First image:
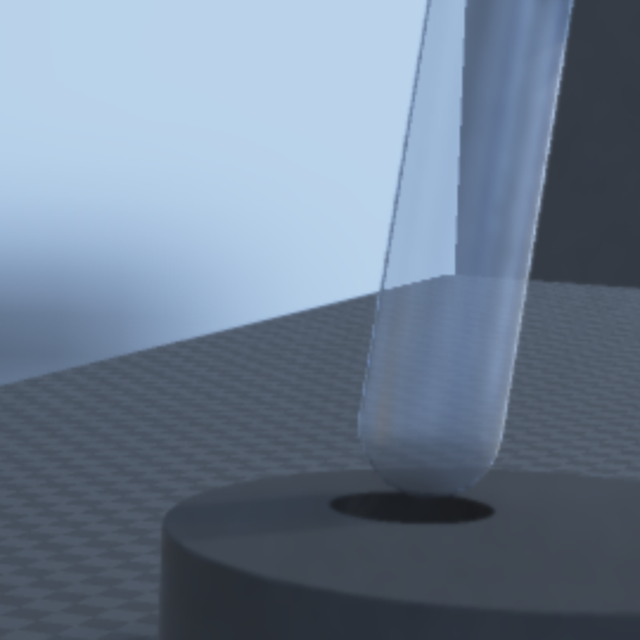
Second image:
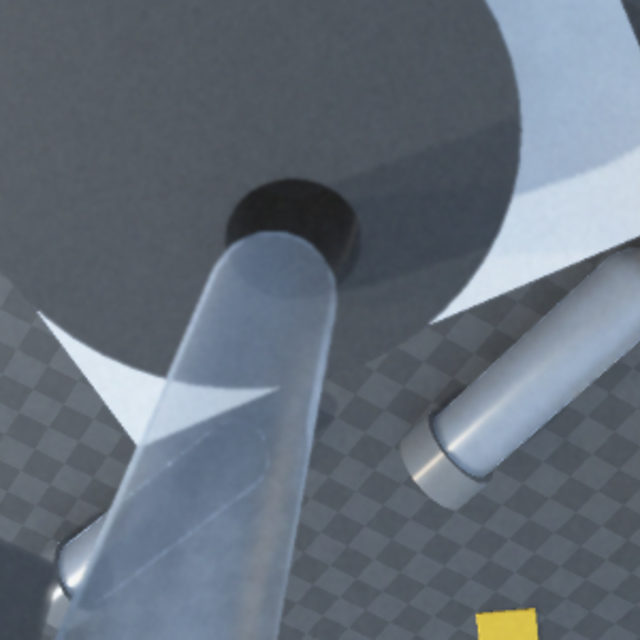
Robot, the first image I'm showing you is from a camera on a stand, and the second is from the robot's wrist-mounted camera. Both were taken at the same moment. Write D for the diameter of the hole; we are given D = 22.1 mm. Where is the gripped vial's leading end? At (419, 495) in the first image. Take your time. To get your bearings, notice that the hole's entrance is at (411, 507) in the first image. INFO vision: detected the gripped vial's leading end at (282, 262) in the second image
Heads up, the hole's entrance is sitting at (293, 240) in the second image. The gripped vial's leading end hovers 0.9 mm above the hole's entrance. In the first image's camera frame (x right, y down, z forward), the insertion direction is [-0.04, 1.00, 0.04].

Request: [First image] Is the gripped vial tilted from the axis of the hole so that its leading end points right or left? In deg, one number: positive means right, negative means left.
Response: -7
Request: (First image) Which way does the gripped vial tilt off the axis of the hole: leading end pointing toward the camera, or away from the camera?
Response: Toward
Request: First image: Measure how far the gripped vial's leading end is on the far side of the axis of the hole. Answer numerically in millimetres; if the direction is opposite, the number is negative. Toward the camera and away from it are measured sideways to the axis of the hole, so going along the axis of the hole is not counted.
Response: 3.8
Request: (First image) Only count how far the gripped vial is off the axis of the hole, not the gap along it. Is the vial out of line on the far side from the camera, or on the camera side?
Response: On the far side from the camera, 3.8 mm.
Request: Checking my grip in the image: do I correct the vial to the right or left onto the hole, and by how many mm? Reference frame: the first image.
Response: Left, 1.0 mm
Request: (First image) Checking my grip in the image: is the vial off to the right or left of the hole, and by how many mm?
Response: Right, 1.0 mm
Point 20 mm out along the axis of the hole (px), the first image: (417, 356)
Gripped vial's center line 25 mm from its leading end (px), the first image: (449, 310)
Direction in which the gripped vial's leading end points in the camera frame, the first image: [-0.16, 0.99, -0.03]
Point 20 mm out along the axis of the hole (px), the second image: (291, 311)
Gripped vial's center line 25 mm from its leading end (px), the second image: (252, 363)
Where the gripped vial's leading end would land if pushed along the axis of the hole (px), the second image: (282, 259)
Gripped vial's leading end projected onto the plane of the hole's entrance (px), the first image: (419, 502)
